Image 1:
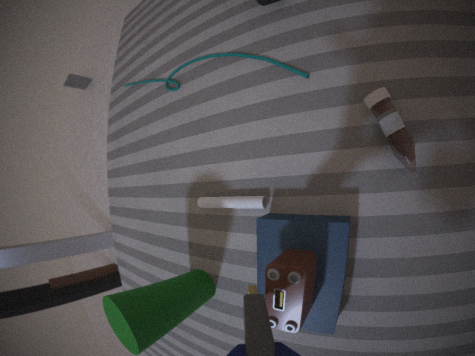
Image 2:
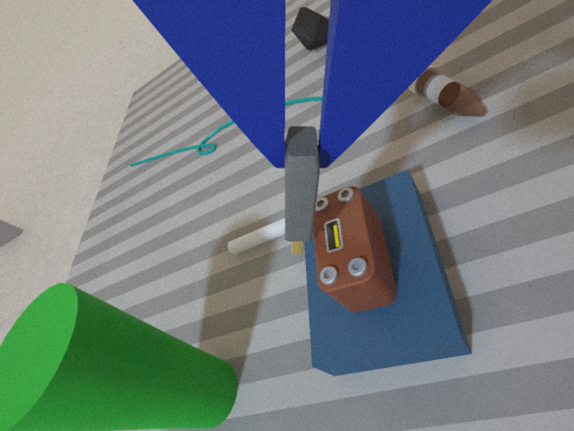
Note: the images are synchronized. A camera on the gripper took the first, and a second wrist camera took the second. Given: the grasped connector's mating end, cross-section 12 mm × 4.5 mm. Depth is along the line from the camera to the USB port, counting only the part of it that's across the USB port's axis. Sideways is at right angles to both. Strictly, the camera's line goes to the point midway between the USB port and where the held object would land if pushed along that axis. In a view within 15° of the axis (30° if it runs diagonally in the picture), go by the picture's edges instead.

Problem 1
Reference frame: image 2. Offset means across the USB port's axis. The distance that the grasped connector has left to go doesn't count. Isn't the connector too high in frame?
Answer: No

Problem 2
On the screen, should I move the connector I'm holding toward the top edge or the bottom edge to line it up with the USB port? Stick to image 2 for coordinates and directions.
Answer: top

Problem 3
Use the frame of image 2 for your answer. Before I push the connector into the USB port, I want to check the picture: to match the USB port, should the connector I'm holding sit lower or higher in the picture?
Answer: higher

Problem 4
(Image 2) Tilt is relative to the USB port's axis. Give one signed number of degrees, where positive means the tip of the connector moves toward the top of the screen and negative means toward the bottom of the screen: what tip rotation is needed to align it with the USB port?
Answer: 26

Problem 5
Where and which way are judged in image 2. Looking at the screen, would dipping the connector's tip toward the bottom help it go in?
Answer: No

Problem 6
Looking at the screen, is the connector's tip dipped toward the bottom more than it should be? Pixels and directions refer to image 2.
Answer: Yes

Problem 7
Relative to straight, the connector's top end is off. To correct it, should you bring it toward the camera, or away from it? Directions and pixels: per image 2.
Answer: away

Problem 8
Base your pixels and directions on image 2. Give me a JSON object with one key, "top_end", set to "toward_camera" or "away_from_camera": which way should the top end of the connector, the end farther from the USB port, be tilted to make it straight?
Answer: {"top_end": "away_from_camera"}

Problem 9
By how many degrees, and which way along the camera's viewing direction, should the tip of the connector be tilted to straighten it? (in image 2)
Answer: 20° toward the camera

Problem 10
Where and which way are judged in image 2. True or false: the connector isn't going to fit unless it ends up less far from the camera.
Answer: True

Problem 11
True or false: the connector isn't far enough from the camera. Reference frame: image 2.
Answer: False

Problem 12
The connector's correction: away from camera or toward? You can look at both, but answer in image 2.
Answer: Toward the camera.
